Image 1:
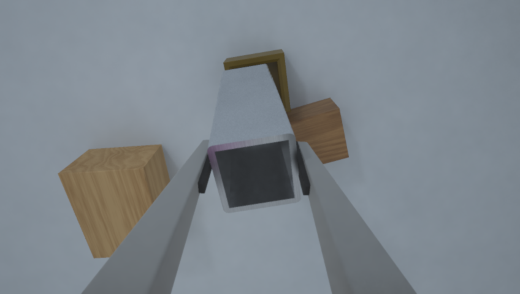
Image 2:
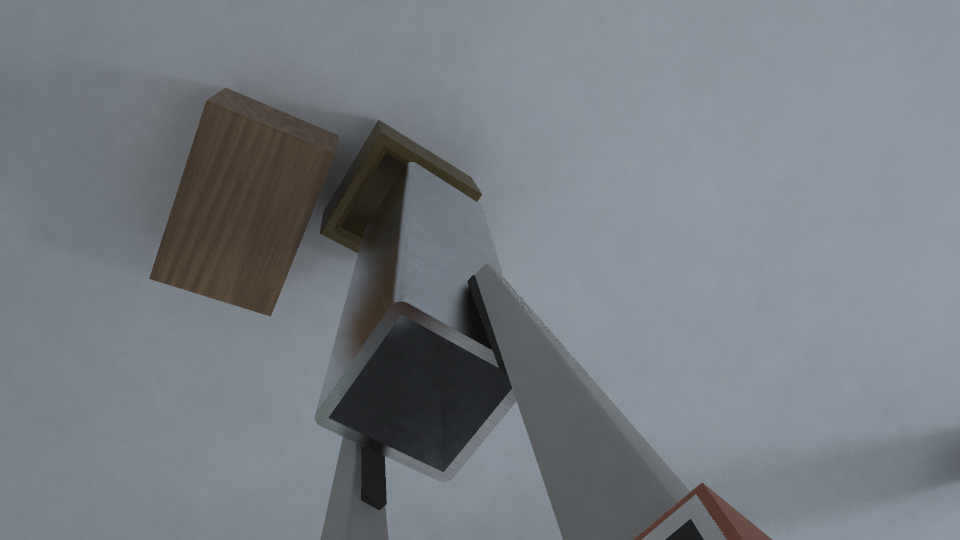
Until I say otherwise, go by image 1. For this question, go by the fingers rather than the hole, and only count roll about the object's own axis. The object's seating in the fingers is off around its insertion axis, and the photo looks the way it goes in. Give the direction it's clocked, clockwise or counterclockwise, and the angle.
counterclockwise, 10°

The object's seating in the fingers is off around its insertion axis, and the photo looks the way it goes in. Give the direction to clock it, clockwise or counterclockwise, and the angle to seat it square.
clockwise, 10°

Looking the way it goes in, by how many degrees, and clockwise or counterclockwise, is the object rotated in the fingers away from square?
It's rotated 10° counterclockwise away from square.

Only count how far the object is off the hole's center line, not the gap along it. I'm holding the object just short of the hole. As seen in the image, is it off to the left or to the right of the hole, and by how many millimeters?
To the left, 6.5 mm

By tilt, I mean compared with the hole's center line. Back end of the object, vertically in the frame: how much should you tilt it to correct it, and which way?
5°, up

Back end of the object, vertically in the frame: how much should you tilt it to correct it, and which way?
5°, up

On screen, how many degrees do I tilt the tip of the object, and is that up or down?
5°, down

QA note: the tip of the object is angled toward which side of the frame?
Left

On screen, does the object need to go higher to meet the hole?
No

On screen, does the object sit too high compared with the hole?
Yes
